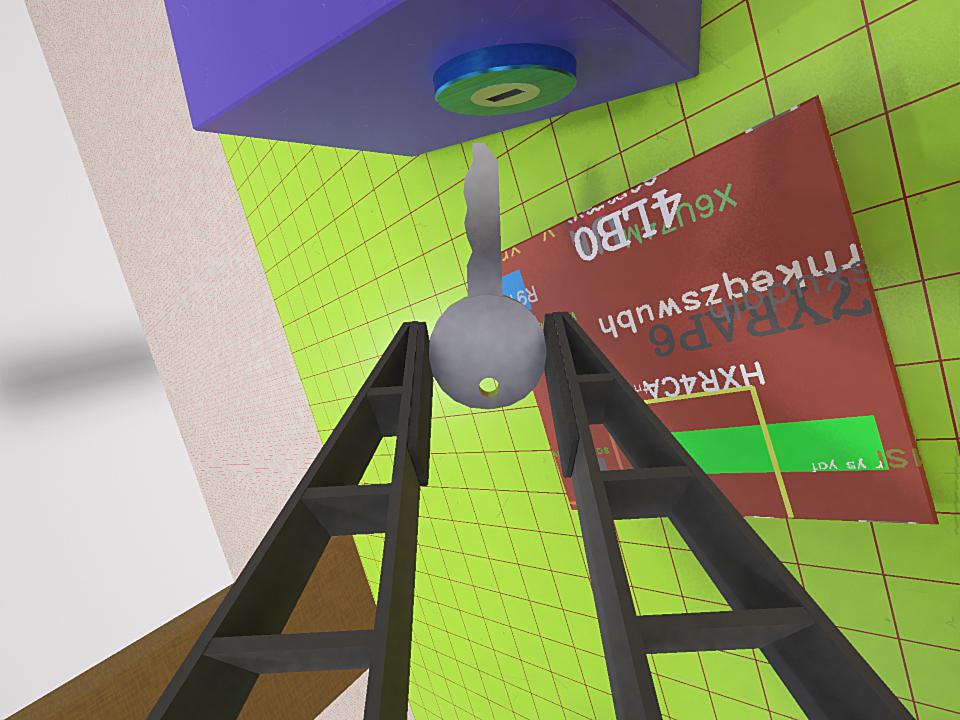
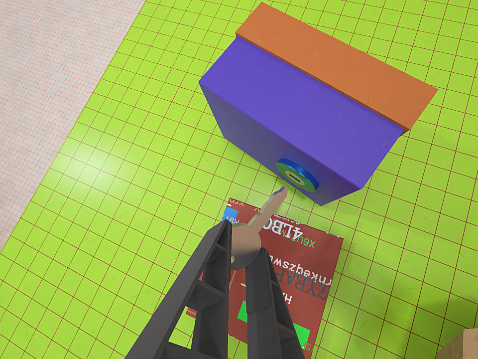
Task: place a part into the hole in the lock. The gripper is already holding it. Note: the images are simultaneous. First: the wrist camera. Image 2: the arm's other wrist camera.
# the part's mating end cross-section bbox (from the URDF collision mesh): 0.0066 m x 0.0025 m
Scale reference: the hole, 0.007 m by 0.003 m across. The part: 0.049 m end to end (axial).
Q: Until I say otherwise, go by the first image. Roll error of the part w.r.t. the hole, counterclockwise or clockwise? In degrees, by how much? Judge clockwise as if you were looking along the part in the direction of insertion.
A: clockwise, 39°
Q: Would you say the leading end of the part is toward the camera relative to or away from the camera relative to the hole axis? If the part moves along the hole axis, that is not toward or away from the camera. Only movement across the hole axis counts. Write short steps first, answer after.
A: The first image: tip at (478, 144), hole at (505, 95)
The second image: tip at (285, 187), hole at (294, 178)
Let g be the gap along the axis, d the offset away from the first image's camera, and s the offset to the right in the first image
s ≈ -5.3 mm
In the first image it looks 6.9 mm out along the axis: 0.96 g + 0.27 d + 0.01 s = 6.9
In the second image it looks -0.9 mm across the axis (right is positive): -0.57 d + 0.82 s = -0.9
Solving: g = 8.9 mm, d = -6.0 mm
So: toward
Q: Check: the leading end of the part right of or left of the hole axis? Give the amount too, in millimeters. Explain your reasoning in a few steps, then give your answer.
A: Tip at (478, 144), hole at (505, 95)
Gap along the axis ≈ 9.0 mm
Pushed straight in, it lands at (474, 87)
Its miss has a component of 30.4 px left
Scale that way ≈ 5.69 px/mm
Offset = 30.4 / 5.69 = 5.3 mm
So: left, 5.3 mm
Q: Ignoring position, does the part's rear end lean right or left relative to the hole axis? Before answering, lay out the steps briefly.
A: Tip at (478, 144)
30 mm back along its center line: (485, 314)
If it were straight, that would be at (491, 314)
The difference has a component of 5.3 px left
At about 5.19 px/mm, that's 5.3 / 5.19 = 1.0 mm
Its rear end leans asin(1.0 / 30) = 2° that way, so its tip points right
So: left
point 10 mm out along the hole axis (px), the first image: (508, 154)
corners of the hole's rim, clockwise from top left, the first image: (485, 99), (516, 88), (525, 91), (494, 102)
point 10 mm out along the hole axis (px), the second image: (283, 192)
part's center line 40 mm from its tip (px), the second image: (234, 250)
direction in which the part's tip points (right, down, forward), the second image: [0.64, -0.76, 0.12]
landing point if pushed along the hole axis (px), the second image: (295, 173)
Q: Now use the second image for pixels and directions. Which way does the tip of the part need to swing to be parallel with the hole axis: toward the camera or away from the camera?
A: toward
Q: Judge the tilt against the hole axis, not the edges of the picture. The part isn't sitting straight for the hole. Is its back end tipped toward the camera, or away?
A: Toward
